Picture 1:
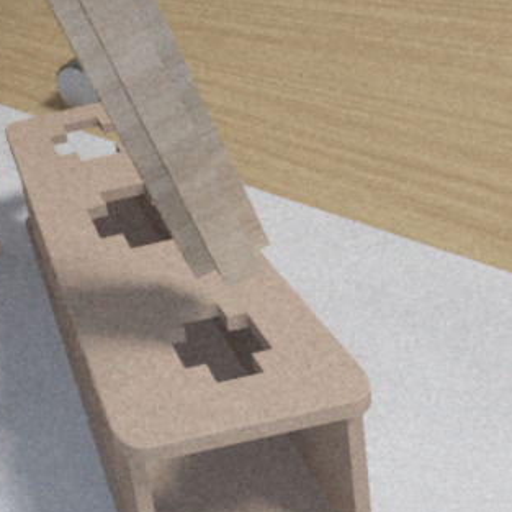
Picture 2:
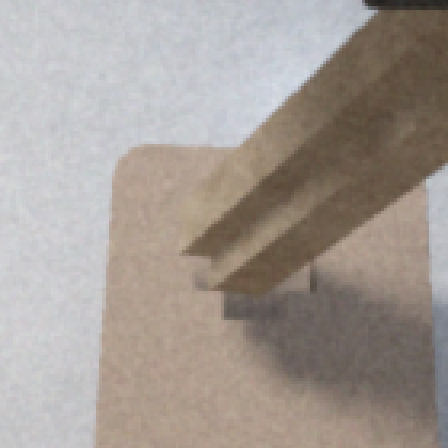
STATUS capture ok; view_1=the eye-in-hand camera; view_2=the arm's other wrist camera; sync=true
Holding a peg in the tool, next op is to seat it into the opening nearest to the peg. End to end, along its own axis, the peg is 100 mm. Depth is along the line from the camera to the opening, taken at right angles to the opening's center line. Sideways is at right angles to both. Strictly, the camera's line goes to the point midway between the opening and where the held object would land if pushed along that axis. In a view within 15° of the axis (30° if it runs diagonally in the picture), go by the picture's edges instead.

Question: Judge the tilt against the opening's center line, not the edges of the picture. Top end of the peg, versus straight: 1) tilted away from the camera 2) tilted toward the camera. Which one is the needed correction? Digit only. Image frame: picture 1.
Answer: 1
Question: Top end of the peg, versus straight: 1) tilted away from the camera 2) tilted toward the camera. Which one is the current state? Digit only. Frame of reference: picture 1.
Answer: 2
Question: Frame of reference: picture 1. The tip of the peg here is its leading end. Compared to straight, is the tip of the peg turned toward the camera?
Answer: No
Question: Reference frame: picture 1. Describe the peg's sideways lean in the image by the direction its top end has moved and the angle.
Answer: Left, 13°
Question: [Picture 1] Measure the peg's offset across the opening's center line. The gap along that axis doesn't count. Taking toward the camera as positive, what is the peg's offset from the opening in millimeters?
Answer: -3.5 mm
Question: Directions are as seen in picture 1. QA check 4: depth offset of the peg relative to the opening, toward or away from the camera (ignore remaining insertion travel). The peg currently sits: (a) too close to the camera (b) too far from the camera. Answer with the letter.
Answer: b
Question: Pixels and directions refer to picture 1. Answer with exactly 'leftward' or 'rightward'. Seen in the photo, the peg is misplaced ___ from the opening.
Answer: rightward
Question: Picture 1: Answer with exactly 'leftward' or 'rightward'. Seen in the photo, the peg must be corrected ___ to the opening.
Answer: leftward
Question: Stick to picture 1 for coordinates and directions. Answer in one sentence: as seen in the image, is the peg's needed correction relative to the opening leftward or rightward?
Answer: Its needed correction is leftward.
